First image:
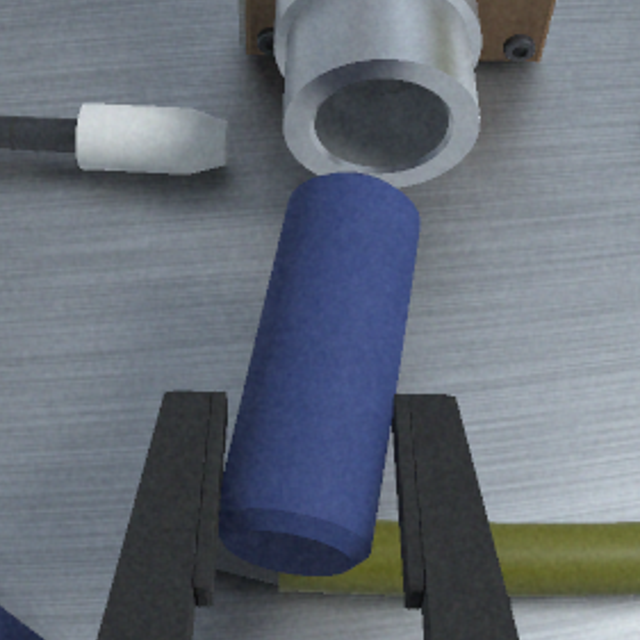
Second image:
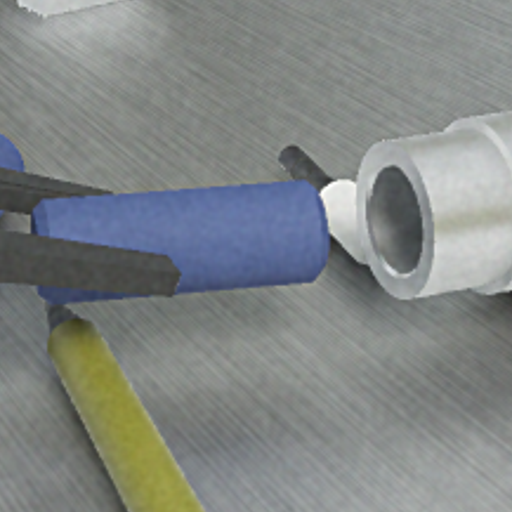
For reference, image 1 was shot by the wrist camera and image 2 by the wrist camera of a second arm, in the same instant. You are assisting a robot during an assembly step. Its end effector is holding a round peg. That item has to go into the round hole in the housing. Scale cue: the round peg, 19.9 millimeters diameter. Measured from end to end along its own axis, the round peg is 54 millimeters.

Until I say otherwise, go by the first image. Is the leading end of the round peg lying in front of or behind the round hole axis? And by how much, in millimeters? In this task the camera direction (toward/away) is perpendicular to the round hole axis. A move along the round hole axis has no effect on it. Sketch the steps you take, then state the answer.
The first image: tip at [355, 206], round hole at [381, 128]
The second image: tip at [316, 230], round hole at [393, 220]
Let g be the gap along the axis, d the offset away from the first image's camera, and s the offset to the right in the first image
s ≈ -4.4 mm
In the first image it looks 11.3 mm out along the axis: 0.75 g + 0.66 d + 0.01 s = 11.3
In the second image it looks -0.6 mm across the axis (down is positive): 0.91 d + 0.41 s = -0.6
Solving: g = 14.0 mm, d = 1.3 mm
So: Behind, 1.3 mm
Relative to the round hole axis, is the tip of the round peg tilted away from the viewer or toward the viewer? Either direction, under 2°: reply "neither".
neither
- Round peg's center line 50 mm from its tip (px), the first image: [294, 521]
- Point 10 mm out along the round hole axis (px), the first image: [384, 178]
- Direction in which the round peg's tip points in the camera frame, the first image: [0.17, -0.77, 0.62]
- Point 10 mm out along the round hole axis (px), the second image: [346, 228]
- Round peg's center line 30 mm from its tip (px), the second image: [163, 243]
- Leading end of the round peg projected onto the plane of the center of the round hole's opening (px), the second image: [381, 219]
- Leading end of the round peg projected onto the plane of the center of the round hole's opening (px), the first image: [354, 135]
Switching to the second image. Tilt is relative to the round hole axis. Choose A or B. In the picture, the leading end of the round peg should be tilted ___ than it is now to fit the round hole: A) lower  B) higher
B
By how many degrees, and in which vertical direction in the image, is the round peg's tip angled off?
5° down
